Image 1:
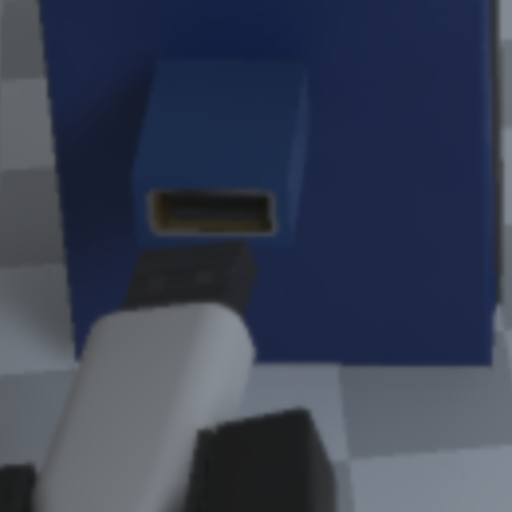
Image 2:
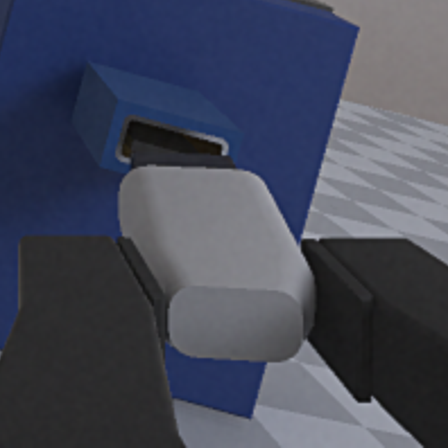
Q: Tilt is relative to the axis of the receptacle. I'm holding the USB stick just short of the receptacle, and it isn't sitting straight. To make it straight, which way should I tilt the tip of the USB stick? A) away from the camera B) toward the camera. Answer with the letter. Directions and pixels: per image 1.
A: A

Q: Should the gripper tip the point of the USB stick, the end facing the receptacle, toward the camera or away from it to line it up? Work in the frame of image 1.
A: Away from it

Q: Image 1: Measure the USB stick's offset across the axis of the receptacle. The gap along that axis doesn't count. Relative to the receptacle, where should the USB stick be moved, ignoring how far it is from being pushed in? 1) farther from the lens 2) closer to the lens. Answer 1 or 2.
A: 2

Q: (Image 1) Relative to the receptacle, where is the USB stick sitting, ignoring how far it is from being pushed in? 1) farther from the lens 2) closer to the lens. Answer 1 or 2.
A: 1

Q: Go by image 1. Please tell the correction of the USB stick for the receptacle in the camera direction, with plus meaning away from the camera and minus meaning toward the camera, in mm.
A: -0.8 mm

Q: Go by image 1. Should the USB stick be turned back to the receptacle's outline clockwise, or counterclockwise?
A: clockwise

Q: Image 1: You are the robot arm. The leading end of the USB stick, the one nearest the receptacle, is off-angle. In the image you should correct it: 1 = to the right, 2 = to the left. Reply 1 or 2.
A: 2
